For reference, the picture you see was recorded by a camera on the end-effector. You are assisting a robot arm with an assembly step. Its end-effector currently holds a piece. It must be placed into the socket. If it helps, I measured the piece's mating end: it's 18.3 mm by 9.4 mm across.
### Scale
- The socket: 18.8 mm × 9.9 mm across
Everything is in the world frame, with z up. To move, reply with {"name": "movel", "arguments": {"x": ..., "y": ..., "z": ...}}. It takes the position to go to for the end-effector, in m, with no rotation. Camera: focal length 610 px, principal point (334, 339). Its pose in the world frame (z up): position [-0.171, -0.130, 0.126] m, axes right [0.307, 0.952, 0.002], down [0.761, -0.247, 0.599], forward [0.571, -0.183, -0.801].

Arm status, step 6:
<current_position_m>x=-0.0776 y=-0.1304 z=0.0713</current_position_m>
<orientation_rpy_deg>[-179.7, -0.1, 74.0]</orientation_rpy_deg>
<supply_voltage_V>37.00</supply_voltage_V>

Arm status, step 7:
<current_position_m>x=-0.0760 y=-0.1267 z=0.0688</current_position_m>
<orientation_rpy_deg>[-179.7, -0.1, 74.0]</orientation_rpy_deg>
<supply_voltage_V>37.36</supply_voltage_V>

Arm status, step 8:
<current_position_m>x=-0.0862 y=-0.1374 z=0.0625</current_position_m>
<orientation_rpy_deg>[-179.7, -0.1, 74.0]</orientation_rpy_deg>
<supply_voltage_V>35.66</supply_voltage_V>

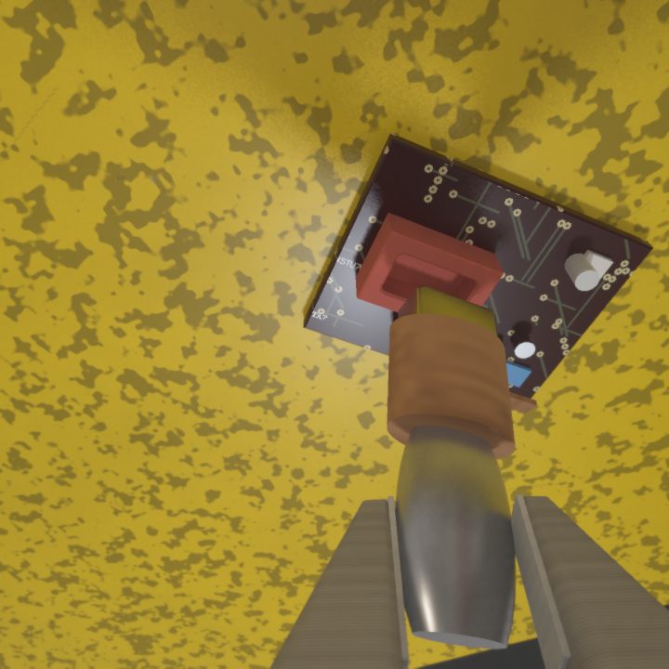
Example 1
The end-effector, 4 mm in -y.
{"name": "movel", "arguments": {"x": -0.0862, "y": -0.1414, "z": 0.0625}}

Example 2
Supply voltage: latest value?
35.66 V

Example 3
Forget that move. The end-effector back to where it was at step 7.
{"name": "movel", "arguments": {"x": -0.0760, "y": -0.1267, "z": 0.0688}}

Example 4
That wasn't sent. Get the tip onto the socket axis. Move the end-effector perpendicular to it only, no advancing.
{"name": "movel", "arguments": {"x": -0.0875, "y": -0.1397, "z": 0.0625}}
